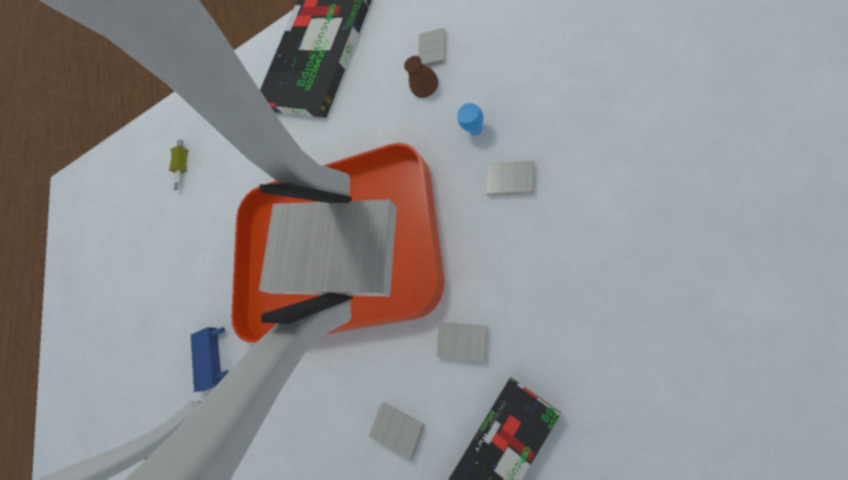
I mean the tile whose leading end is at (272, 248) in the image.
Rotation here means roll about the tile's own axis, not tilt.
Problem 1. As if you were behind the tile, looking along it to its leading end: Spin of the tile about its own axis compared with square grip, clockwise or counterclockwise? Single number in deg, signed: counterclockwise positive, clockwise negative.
-16
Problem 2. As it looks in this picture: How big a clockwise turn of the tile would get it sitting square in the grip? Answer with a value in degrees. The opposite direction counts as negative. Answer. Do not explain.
-16
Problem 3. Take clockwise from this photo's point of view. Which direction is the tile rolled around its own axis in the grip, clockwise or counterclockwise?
Clockwise
